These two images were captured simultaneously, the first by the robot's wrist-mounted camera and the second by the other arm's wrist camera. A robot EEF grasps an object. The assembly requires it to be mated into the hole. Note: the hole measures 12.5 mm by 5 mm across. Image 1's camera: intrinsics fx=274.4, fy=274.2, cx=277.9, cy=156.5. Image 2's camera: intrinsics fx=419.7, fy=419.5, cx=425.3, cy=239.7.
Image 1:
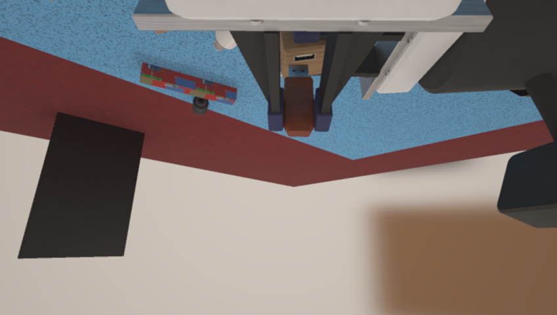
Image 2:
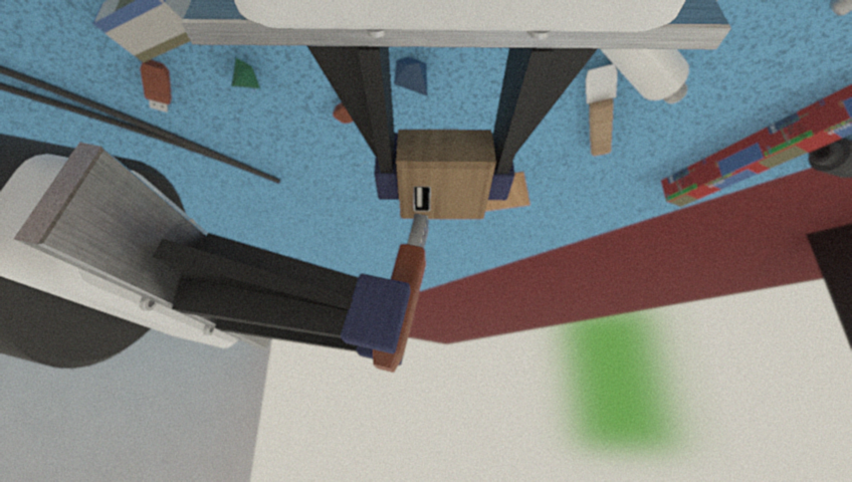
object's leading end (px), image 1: [298, 66]
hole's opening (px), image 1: [304, 57]
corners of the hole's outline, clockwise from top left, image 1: [294, 56], [315, 53], [314, 58], [294, 61]
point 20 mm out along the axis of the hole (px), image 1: [310, 86]
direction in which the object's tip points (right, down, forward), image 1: [0.03, -0.88, 0.48]
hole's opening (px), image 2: [422, 199]
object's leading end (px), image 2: [422, 222]
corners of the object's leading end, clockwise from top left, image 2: [414, 212], [428, 215], [428, 230], [416, 228]
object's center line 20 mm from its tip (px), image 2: [407, 277]
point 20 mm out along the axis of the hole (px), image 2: [421, 249]
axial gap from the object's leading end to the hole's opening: 5.9 mm
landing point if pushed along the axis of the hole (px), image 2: [422, 208]
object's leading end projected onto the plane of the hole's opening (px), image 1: [296, 58]

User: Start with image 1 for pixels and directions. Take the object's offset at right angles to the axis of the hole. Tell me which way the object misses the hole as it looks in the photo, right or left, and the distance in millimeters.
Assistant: Left, 4.9 millimeters

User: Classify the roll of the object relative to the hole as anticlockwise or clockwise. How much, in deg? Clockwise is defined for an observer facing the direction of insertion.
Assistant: 0°

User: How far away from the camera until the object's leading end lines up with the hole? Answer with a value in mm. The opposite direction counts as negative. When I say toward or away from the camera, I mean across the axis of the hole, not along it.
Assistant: 1.0

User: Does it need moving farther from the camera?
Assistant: Yes.

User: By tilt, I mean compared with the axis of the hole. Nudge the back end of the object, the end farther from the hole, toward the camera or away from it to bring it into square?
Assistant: Away from it

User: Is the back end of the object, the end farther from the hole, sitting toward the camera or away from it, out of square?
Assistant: Toward the camera

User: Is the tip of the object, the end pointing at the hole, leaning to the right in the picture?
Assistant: Yes

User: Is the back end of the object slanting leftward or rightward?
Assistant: It slants leftward.
